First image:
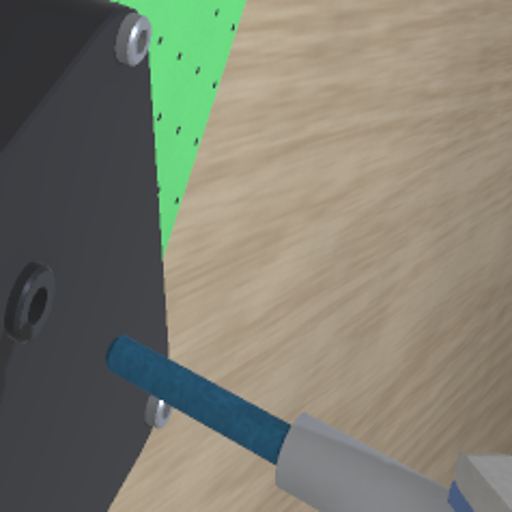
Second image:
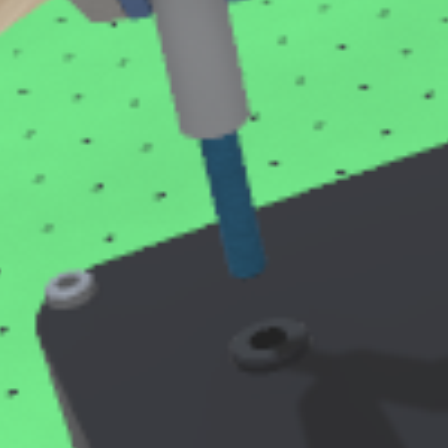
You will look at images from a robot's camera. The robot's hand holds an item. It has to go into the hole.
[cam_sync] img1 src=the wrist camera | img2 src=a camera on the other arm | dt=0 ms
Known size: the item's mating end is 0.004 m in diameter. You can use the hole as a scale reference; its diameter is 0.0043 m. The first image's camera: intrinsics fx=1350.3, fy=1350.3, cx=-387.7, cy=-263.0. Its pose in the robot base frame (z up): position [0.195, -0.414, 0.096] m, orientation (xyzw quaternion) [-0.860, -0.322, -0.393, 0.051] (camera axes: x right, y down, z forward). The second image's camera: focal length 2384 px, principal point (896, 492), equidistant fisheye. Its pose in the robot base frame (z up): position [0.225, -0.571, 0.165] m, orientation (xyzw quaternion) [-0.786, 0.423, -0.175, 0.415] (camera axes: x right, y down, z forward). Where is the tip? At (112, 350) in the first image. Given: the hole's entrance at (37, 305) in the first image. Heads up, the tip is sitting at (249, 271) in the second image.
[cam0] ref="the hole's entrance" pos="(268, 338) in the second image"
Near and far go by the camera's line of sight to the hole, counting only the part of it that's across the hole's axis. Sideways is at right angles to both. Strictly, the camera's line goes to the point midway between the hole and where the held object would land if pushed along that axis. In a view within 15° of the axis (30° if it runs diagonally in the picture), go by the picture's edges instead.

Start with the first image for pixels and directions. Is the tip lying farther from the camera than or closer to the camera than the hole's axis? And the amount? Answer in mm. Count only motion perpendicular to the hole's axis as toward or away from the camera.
1 mm closer
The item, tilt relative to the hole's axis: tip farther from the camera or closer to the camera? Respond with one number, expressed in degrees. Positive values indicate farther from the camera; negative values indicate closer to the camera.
1
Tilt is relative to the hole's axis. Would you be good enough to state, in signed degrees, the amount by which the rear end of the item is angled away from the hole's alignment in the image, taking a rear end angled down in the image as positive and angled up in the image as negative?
+3°
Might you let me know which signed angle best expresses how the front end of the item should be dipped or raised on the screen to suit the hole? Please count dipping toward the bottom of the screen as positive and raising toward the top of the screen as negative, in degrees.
+3°
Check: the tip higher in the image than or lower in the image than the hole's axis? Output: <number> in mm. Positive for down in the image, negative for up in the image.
1
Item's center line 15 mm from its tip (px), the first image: (259, 431)
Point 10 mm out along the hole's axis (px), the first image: (126, 349)
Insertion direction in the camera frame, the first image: [-0.71, -0.16, 0.69]
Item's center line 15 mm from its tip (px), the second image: (220, 146)
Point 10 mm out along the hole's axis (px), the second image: (247, 257)
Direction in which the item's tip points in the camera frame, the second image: [0.04, 0.78, 0.63]
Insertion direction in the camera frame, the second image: [0.08, 0.80, 0.59]
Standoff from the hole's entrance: 9 mm
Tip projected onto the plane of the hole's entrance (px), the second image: (267, 344)
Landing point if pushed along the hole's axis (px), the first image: (32, 310)
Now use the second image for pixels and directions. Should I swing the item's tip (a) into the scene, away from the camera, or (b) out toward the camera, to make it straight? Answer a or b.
b
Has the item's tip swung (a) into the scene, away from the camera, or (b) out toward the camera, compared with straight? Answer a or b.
a
